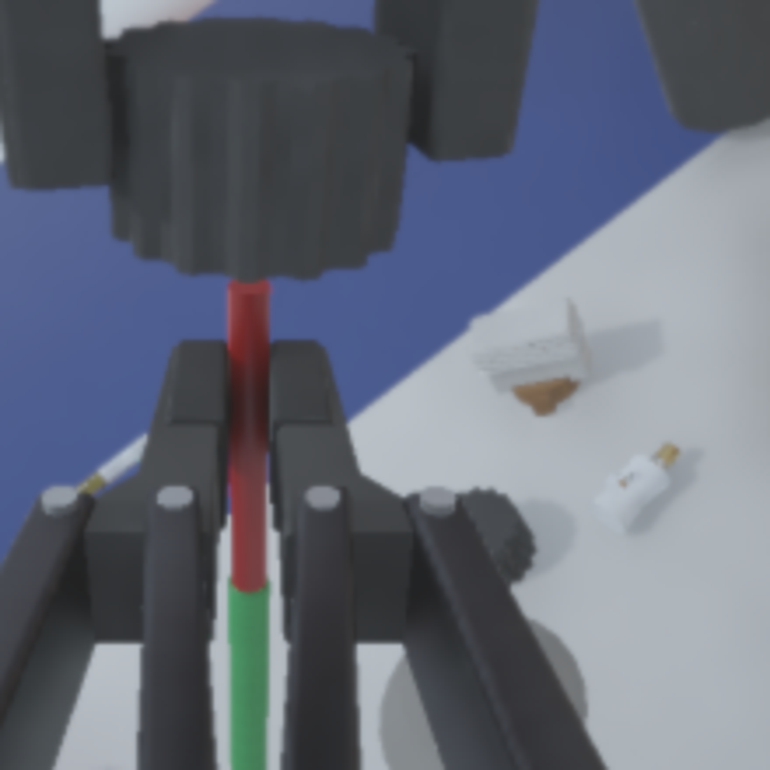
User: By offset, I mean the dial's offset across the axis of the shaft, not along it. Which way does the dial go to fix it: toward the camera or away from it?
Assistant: Away from the camera, 42.2 mm.
